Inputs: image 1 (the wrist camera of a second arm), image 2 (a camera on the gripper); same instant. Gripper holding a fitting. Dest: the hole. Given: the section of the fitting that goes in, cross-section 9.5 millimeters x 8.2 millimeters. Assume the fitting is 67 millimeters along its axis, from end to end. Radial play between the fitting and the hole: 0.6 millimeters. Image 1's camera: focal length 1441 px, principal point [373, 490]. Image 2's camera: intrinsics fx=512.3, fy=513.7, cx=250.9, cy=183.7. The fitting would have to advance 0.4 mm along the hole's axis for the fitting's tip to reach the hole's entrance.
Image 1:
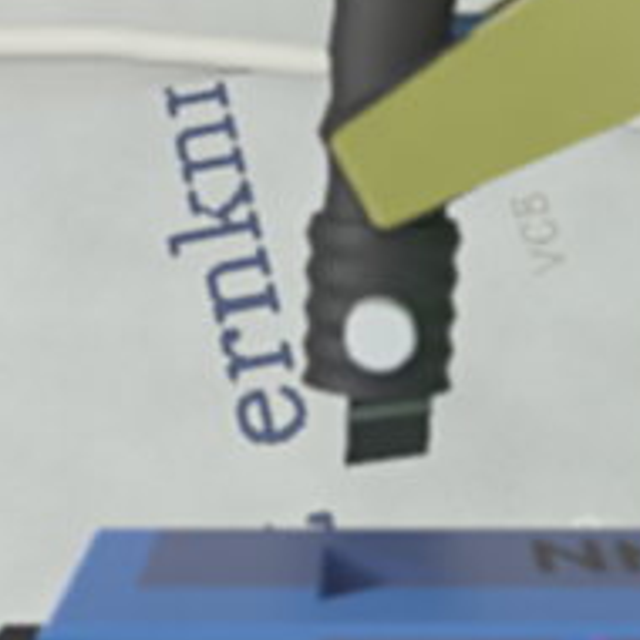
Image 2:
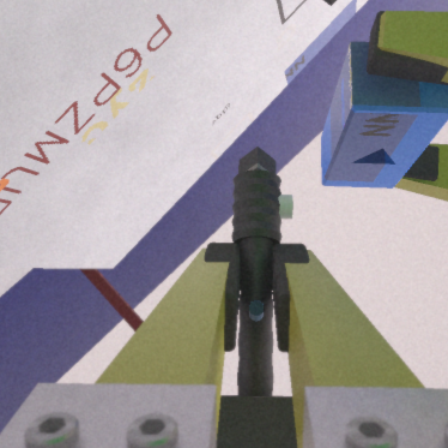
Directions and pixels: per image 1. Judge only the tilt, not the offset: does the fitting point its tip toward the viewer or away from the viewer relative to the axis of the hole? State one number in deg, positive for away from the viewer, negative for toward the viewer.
1

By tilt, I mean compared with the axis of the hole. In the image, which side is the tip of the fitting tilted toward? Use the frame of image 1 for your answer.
Left

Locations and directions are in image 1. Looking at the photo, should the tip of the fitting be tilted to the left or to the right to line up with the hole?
To the right.

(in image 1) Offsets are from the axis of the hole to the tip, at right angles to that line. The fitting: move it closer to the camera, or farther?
Closer

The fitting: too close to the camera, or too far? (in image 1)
Too far

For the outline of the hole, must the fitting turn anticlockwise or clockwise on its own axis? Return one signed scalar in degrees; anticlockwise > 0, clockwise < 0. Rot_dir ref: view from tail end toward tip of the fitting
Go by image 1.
0

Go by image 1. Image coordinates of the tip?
[372, 453]

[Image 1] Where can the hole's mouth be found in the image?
[363, 572]

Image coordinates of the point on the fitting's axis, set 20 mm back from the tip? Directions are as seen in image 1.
[383, 248]

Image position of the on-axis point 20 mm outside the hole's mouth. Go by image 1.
[363, 317]

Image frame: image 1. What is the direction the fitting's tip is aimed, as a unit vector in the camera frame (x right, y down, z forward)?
[-0.05, 0.94, 0.34]

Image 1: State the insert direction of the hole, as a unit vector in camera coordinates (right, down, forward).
[0.00, 0.95, 0.32]

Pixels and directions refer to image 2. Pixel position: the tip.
[257, 155]

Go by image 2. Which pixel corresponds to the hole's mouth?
[376, 158]

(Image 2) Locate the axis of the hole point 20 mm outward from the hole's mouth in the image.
[380, 236]

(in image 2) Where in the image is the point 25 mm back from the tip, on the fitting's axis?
[256, 252]

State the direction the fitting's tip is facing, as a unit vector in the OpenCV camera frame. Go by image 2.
[0.01, -0.93, 0.37]

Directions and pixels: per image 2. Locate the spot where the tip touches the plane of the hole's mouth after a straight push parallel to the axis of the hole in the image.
[257, 153]

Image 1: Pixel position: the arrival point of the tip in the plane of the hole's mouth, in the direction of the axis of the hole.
[372, 457]

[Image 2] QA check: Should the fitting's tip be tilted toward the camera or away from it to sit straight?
The tip should be tilted 3° toward the camera.

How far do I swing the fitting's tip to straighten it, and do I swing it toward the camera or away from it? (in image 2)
3°, toward the camera
